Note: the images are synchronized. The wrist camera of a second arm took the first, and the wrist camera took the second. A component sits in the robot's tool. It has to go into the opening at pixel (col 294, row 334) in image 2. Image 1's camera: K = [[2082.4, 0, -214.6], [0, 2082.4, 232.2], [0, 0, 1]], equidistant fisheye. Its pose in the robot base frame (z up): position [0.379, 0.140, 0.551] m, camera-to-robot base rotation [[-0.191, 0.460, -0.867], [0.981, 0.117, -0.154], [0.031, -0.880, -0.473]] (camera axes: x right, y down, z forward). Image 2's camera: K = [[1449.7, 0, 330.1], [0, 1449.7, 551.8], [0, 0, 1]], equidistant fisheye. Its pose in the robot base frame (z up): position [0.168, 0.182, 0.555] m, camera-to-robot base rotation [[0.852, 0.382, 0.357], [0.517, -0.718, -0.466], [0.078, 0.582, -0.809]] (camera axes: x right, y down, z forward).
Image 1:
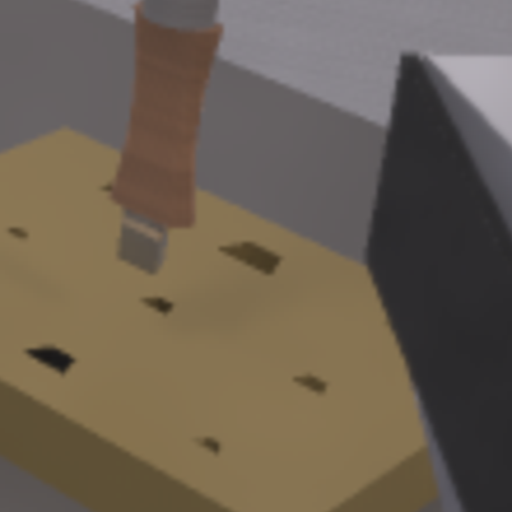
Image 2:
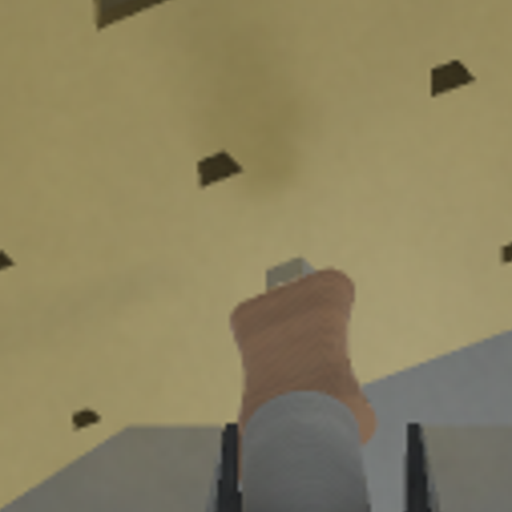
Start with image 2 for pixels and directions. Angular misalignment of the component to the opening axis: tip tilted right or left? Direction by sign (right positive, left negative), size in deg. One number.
1
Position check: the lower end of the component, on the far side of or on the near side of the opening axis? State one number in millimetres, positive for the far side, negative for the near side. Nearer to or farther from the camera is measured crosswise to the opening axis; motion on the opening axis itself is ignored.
-9.6
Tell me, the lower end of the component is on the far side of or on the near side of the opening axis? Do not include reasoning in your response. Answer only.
near side
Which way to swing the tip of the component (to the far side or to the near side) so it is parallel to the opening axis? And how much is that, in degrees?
2 degrees to the near side
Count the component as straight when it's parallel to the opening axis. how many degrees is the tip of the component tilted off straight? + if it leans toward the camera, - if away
-2°
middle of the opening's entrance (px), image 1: x=53, y=357
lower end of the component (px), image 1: x=143, y=263
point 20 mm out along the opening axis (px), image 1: x=73, y=176
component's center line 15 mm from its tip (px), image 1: x=163, y=124
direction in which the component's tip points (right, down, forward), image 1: [-0.06, 0.90, 0.44]
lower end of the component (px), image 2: x=289, y=276
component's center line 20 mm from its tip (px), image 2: x=298, y=395
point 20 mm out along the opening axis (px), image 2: x=309, y=458
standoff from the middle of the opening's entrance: 8.7 mm
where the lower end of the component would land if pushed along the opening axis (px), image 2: x=284, y=232
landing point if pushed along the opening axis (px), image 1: x=134, y=338
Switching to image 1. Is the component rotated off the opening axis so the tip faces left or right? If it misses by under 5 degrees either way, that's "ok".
ok
